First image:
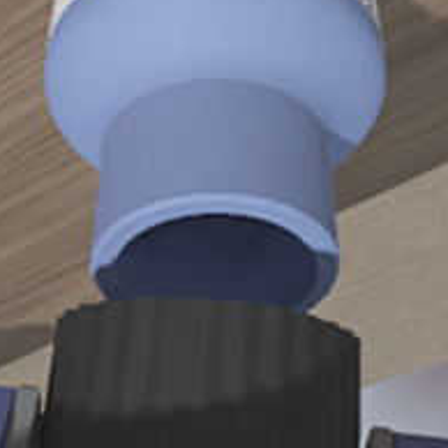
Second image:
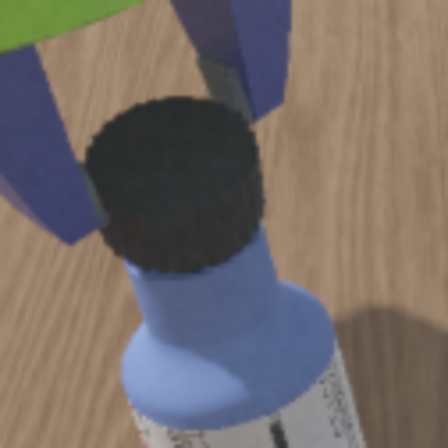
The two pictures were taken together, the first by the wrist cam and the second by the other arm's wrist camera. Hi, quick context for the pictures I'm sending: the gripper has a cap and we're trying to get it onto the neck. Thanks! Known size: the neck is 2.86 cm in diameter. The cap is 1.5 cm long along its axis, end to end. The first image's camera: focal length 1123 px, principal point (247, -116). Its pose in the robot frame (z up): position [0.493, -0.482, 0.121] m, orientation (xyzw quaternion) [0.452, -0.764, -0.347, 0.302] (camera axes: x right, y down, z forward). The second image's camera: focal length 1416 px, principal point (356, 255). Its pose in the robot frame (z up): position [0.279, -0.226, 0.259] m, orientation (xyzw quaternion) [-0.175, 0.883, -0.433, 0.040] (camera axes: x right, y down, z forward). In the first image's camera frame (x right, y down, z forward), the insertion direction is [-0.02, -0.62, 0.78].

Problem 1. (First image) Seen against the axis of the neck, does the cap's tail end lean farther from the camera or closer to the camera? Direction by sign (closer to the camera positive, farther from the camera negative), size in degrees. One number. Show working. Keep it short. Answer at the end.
If it were straight, the cap would be seen about 61° from end-on
It's seen about 78° from end-on
Its tail end leans 78 - 61 = 17° farther from the camera, so its leading end points closer to the camera
=> -17
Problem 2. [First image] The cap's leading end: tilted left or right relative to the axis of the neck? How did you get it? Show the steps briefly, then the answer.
Leading end at (209, 335)
10 mm back along its center line: (201, 436)
If it were straight, that would be at (208, 426)
The difference has a component of 7.2 px left
At about 9.64 px/mm, that's 7.2 / 9.64 = 0.7 mm
Its tail end leans asin(0.7 / 10) = 4° that way, so its leading end points right
=> right
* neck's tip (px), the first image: (215, 273)
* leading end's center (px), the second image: (181, 210)
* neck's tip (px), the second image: (192, 238)
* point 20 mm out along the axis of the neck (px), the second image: (165, 151)
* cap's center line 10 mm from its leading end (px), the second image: (174, 174)
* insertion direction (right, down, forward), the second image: [0.20, 0.83, 0.53]
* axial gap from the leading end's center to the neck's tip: 7.2 mm
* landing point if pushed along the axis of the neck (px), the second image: (191, 240)
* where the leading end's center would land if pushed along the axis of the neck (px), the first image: (209, 276)
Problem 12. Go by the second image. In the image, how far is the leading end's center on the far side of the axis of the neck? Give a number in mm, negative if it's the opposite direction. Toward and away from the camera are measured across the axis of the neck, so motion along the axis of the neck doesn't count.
-0.8
